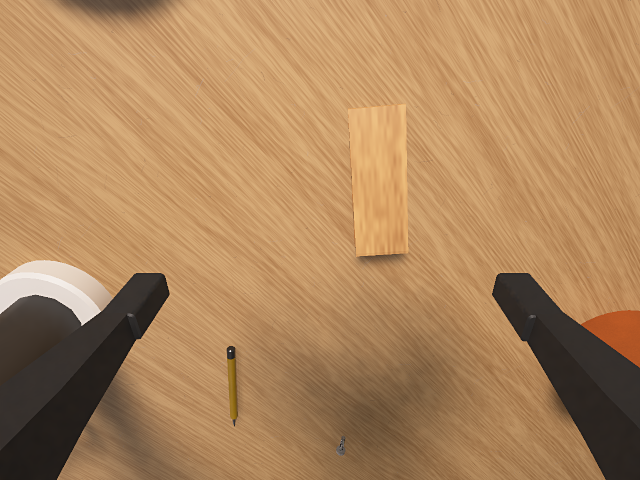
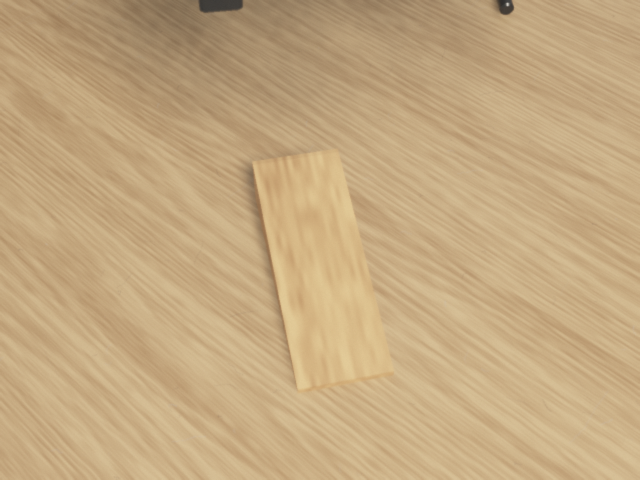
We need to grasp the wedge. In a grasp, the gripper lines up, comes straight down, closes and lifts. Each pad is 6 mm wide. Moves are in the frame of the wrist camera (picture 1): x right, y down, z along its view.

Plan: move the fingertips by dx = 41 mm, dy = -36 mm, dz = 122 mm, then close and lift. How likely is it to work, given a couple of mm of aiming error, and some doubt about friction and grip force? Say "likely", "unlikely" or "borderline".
likely

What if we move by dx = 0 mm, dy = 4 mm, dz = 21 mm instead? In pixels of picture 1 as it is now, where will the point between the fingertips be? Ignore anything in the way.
[327, 288]

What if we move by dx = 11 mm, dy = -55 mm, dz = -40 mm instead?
[382, 47]

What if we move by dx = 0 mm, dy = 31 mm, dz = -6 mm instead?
[328, 389]

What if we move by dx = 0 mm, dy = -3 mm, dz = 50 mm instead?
[325, 265]
